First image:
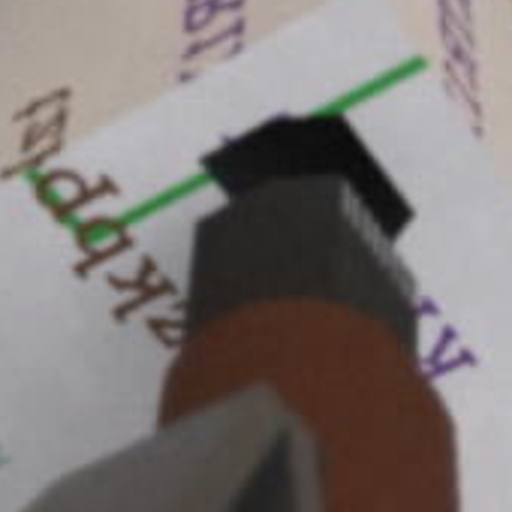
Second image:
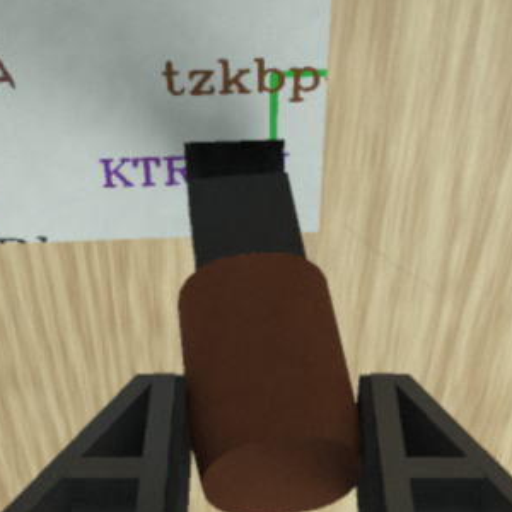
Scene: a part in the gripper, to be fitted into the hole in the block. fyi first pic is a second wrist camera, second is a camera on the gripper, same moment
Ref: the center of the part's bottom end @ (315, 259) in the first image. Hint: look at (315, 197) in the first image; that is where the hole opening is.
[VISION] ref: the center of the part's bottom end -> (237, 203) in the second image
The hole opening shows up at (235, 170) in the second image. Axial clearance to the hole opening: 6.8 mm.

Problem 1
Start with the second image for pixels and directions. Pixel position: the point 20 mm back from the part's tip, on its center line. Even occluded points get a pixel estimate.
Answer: (256, 315)
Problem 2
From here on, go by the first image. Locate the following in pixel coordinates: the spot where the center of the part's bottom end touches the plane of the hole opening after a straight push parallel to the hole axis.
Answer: (315, 196)
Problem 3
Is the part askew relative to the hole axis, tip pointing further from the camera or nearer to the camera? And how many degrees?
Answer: 4.0° further
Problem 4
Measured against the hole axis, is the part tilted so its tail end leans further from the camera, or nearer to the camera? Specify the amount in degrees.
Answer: 4.0° nearer
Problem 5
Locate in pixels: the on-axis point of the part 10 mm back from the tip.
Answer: (312, 352)
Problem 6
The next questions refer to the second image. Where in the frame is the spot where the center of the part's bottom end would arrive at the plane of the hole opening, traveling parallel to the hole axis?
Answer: (235, 171)
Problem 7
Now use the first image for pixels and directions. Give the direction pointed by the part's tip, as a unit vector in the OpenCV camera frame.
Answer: [0.02, -0.61, 0.79]
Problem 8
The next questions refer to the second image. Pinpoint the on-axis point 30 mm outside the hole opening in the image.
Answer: (245, 333)
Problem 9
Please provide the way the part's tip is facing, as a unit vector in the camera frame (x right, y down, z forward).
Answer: [-0.12, -0.74, 0.66]
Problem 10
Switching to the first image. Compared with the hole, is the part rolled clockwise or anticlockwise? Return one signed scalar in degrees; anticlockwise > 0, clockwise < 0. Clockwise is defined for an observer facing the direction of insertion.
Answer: 0.0
